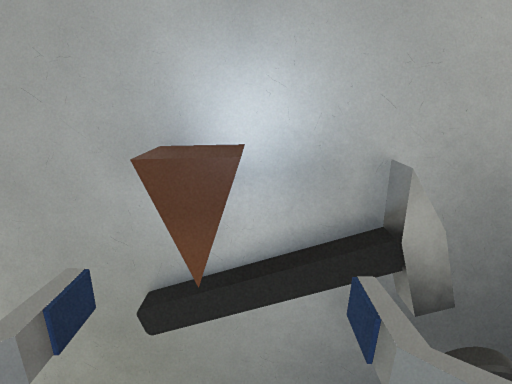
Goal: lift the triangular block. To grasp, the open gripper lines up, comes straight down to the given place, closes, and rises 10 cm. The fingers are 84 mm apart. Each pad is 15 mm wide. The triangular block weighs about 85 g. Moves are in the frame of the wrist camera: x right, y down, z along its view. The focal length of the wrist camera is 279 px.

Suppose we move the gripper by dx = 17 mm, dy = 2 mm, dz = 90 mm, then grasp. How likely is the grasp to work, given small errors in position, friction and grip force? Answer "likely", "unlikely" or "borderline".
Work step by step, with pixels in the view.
Open fingertips: (199, 244) and (328, 248)
Their height above the table: 19 mm
Way in: a finger hits the triangular block at (188, 268).
Answer: unlikely
